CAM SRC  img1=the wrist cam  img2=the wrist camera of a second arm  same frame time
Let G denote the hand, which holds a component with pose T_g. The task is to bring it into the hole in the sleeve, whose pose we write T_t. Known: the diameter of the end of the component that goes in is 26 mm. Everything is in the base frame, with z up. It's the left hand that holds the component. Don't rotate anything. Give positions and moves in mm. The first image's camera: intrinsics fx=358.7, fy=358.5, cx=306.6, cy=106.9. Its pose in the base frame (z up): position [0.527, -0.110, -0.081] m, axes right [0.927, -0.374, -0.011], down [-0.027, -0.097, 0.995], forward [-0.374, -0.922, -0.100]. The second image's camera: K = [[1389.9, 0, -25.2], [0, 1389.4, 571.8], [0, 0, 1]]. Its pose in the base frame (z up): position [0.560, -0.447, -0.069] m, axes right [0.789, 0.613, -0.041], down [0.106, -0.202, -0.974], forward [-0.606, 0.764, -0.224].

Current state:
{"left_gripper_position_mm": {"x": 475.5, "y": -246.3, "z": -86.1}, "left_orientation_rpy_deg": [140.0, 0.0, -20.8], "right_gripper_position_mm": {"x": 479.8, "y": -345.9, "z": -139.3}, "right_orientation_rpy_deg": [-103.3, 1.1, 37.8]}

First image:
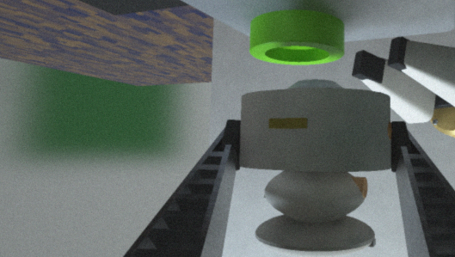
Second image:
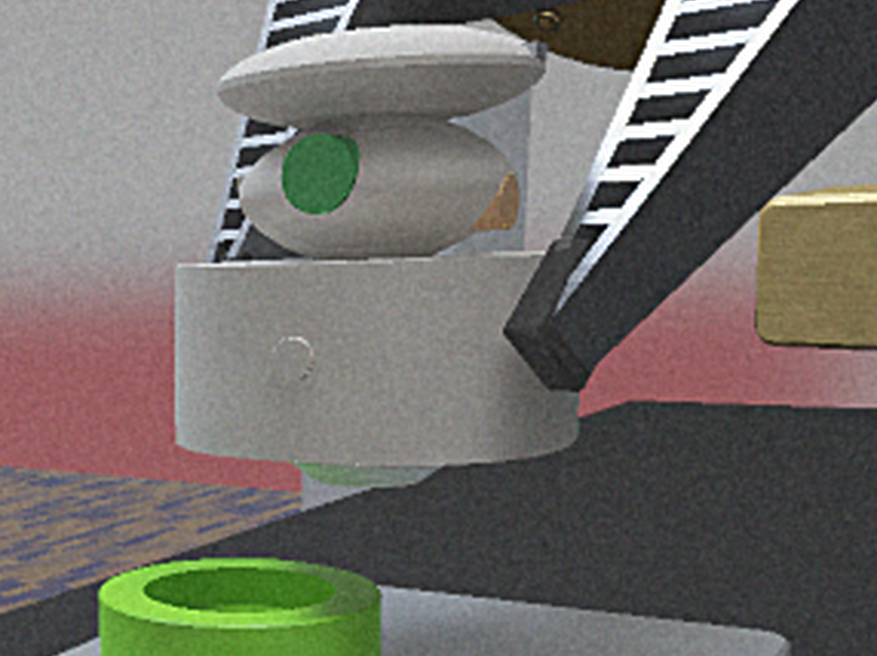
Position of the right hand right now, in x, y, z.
{"x": 479.8, "y": -345.9, "z": -139.3}
